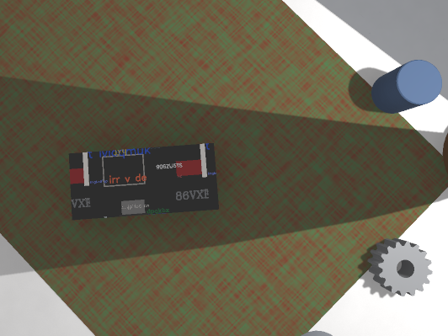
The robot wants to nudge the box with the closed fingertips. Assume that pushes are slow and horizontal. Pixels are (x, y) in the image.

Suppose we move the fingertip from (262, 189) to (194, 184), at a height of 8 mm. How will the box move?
It slides along with almost no turn.
